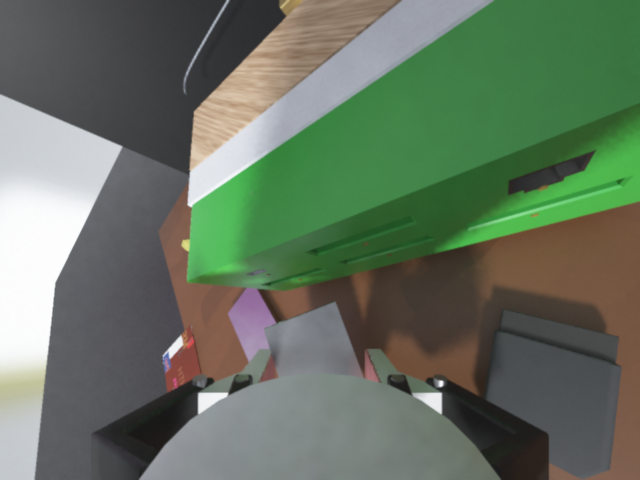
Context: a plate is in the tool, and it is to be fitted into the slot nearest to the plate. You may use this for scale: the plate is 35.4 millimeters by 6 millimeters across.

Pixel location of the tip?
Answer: x=300, y=314
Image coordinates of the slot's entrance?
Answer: x=291, y=278
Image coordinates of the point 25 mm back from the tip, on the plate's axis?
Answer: x=318, y=367
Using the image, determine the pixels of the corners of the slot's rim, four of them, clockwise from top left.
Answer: x=261, y=284, x=317, y=268, x=325, y=270, x=270, y=285
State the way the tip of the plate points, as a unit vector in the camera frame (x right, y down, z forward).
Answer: [-0.35, -0.92, 0.19]
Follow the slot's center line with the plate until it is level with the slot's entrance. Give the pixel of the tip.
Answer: x=297, y=278
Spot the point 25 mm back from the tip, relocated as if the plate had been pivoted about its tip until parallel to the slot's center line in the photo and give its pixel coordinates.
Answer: x=305, y=372
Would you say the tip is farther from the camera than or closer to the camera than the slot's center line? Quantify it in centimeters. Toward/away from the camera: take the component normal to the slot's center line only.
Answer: Hard to tell from this view: somewhere between 0.10 cm farther and 1.10 cm farther. A closer look or another angle would help.
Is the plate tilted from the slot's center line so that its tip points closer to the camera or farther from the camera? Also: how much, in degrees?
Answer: closer, 7°
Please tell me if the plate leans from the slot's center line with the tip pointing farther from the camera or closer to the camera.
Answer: closer
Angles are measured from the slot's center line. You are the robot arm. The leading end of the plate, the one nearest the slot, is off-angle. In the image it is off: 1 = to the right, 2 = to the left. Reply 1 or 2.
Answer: 2
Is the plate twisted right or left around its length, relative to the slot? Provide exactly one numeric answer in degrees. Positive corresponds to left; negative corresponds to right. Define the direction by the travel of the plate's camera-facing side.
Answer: -36
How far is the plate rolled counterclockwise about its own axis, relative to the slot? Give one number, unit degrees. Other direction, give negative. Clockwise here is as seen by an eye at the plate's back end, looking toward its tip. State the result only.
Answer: -36
